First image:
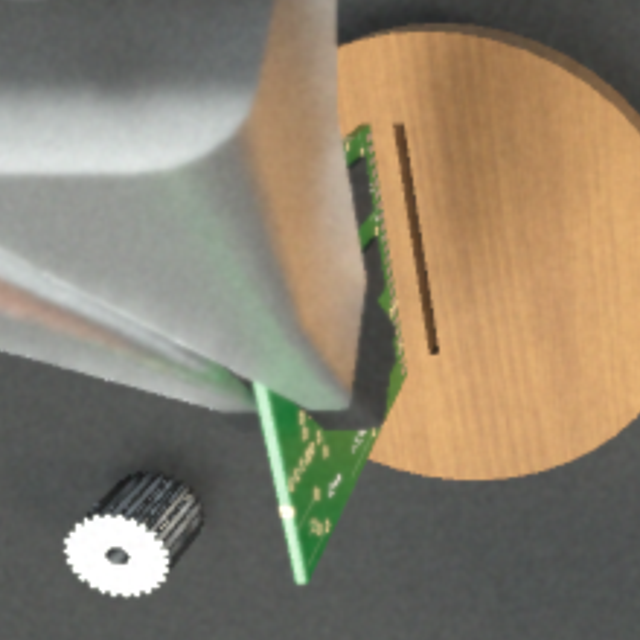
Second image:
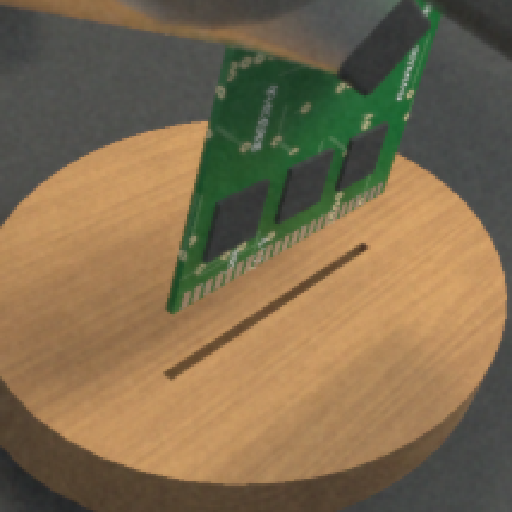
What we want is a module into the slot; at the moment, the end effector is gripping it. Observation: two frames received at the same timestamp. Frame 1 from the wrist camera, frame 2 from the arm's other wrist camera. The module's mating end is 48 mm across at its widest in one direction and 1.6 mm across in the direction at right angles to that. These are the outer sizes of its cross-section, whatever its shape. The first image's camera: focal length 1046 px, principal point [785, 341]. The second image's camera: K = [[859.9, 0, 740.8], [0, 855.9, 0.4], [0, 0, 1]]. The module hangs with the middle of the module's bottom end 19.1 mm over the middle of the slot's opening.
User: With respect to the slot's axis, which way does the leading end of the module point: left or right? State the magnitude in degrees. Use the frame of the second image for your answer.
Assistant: Right, 3°
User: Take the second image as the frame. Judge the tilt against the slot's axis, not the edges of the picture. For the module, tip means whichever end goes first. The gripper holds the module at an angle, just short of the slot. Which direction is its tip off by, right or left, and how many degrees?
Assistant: Right, 3 degrees
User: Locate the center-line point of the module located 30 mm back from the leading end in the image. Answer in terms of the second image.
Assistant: [325, 116]
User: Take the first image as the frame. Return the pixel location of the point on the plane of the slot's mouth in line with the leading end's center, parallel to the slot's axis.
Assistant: [412, 223]
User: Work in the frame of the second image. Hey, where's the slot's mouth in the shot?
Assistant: [279, 302]
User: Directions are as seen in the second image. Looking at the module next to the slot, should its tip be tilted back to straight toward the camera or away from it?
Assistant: Its tip should be tilted back away from the camera.
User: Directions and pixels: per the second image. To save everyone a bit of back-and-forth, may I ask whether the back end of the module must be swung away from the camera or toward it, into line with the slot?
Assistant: Toward
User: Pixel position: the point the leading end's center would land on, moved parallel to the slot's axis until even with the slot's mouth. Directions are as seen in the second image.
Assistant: [263, 315]
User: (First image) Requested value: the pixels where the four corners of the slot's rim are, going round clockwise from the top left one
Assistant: [392, 123], [404, 122], [439, 354], [429, 354]
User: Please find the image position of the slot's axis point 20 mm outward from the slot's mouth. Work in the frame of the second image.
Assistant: [306, 229]
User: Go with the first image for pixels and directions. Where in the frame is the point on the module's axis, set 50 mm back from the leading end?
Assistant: [305, 370]
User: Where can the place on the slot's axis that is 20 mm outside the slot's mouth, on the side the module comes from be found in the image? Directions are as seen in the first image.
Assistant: [389, 278]
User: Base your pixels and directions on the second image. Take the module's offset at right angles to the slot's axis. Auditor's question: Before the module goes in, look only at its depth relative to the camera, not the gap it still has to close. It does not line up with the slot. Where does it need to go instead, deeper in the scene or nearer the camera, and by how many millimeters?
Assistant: Deeper in the scene, 3.7 mm
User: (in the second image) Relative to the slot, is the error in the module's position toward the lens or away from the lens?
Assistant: Toward the lens
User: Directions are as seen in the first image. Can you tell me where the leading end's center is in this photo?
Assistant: [385, 255]
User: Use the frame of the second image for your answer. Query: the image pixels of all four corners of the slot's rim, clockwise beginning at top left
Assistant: [162, 373], [362, 242], [370, 247], [171, 380]
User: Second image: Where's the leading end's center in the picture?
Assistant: [288, 244]
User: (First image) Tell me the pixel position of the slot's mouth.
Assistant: [417, 244]
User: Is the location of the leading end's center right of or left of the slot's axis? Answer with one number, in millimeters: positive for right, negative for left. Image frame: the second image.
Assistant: -2.0
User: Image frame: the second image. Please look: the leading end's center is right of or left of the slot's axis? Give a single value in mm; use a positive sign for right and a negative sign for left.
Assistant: -2.0
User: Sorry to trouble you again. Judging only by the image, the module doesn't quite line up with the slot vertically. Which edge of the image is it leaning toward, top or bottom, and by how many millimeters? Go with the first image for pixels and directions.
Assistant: Top, 4.2 mm
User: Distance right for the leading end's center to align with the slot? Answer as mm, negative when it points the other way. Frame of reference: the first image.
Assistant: 0.4
